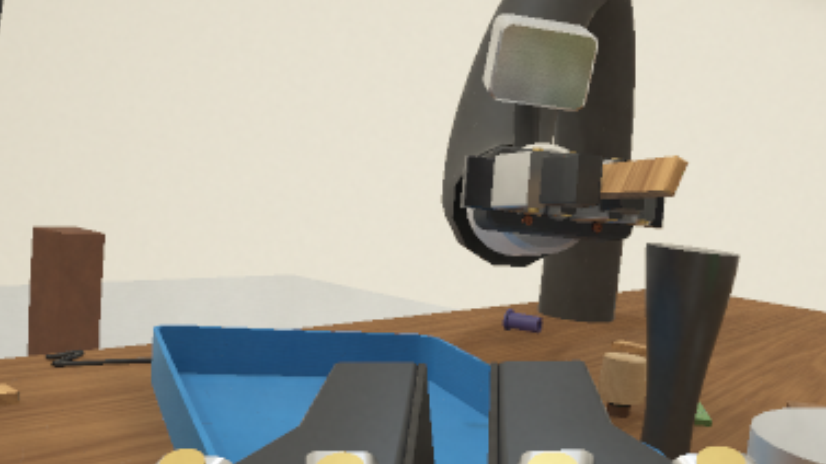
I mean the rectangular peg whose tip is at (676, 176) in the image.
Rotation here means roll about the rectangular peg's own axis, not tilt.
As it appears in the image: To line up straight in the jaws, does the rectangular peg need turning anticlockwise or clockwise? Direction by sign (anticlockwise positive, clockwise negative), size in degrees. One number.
+20.0
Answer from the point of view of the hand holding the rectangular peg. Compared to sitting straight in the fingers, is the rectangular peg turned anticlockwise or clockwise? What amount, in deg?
20.0 degrees anticlockwise
